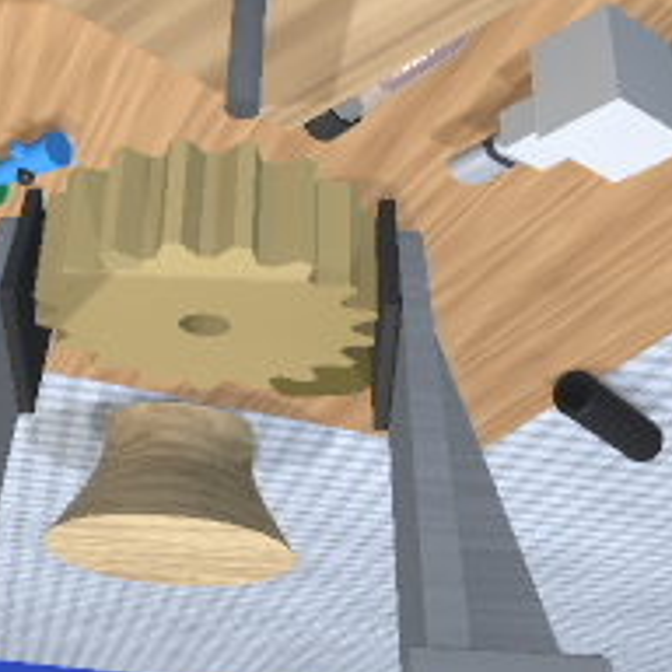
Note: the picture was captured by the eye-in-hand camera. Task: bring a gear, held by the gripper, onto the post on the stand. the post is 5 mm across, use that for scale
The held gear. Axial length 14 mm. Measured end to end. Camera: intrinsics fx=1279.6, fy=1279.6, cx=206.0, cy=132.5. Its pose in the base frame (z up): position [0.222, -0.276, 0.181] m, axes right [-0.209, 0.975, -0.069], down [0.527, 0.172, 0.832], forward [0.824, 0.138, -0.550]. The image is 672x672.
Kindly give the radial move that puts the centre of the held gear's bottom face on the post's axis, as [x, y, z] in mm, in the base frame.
[4.8, 4.0, 0.0]
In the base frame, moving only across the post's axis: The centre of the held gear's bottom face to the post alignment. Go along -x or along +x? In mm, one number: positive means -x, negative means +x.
-4.8
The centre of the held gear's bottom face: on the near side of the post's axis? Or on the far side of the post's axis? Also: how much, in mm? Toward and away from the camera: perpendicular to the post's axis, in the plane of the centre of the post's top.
5.5 mm to the near side
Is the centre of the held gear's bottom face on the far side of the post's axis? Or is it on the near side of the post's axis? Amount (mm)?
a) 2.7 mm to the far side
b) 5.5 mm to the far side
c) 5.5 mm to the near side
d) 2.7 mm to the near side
c
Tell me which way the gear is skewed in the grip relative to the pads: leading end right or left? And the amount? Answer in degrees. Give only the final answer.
0.0 degrees
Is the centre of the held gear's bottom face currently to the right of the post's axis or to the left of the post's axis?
Left
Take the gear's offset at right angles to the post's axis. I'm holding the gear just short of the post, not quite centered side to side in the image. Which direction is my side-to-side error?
Leftward.
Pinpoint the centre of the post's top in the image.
(242, 109)
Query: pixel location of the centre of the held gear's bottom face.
(211, 227)
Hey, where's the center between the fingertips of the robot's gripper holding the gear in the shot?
(210, 254)
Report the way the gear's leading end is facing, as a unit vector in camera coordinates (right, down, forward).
[0.06, -0.84, 0.54]
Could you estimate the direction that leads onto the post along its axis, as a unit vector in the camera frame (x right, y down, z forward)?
[0.07, -0.83, 0.55]
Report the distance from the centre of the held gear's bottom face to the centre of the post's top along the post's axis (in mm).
22.7
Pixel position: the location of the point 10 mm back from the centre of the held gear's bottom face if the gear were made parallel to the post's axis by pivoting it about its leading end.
(206, 297)
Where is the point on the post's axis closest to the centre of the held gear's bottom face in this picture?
(233, 249)
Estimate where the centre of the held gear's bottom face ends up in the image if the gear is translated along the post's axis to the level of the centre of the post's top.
(222, 86)
